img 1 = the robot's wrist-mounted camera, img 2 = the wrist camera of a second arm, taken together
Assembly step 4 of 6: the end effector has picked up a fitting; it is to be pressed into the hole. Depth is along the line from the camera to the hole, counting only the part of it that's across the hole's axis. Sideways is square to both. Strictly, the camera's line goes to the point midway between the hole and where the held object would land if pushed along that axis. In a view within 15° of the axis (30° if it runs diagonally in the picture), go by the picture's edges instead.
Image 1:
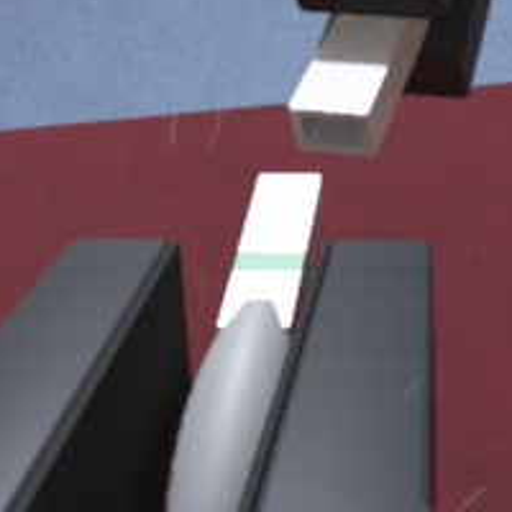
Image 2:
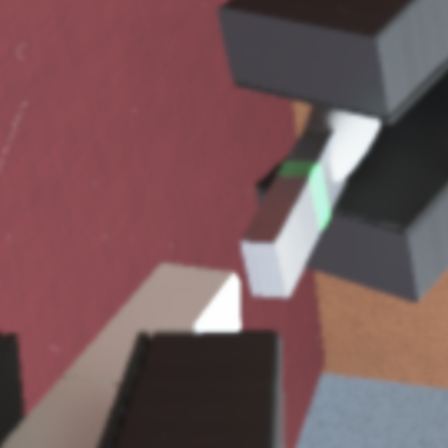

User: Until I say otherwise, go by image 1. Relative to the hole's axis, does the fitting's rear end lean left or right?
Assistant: Right
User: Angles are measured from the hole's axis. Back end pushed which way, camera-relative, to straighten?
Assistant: Away from the camera.
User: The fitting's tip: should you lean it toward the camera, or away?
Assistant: toward
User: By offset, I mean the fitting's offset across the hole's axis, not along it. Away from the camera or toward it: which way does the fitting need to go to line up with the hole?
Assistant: away
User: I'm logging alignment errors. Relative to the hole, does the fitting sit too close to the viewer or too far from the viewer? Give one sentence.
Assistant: It sits too close to the viewer.
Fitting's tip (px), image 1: (292, 185)
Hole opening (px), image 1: (332, 132)
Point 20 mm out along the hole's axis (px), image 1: (271, 261)
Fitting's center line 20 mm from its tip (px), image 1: (256, 336)
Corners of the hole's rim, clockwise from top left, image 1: (299, 115), (358, 120), (364, 148), (306, 143)
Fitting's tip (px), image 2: (263, 270)
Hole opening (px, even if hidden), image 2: (201, 318)
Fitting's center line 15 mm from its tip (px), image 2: (310, 181)
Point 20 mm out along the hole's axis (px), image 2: (275, 220)
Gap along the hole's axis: 11 mm
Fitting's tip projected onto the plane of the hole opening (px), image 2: (222, 328)
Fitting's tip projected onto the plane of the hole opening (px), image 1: (324, 119)
